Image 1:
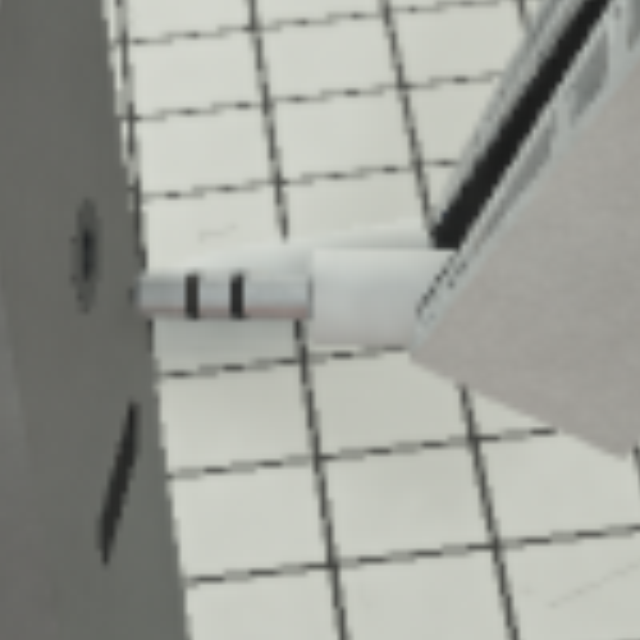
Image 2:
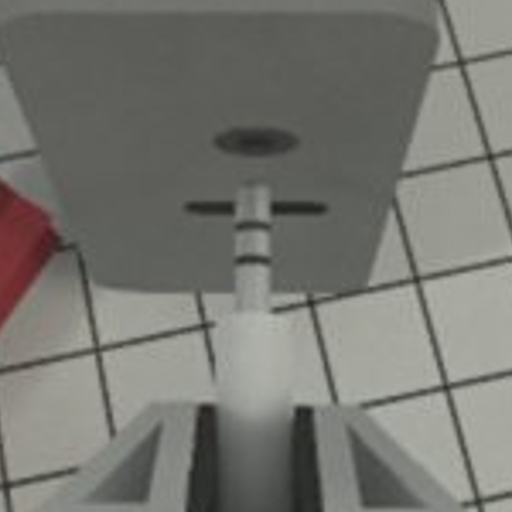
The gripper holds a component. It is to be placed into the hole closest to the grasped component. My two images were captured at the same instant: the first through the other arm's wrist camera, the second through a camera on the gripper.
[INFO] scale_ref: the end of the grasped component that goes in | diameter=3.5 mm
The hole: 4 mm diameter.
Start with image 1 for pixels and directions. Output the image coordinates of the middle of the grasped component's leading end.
(135, 294)
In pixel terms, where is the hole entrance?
(86, 254)
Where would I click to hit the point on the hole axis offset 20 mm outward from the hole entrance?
(345, 260)
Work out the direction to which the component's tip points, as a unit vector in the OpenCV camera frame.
[-0.98, 0.00, 0.18]
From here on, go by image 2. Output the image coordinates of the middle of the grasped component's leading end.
(251, 185)
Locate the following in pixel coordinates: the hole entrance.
(256, 142)
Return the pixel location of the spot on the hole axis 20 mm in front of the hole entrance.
(255, 339)
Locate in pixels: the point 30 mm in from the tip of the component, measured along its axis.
(254, 490)
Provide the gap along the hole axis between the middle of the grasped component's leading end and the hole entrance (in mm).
3.5 mm
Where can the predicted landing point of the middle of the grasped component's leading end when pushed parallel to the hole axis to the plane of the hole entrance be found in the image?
(251, 153)
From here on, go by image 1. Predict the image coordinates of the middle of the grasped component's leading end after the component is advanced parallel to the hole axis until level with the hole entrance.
(90, 293)
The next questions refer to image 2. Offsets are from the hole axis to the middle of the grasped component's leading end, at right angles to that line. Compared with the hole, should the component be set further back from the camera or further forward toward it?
Further forward
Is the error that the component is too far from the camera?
Yes
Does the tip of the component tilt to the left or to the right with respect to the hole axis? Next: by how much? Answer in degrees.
Left, 1°
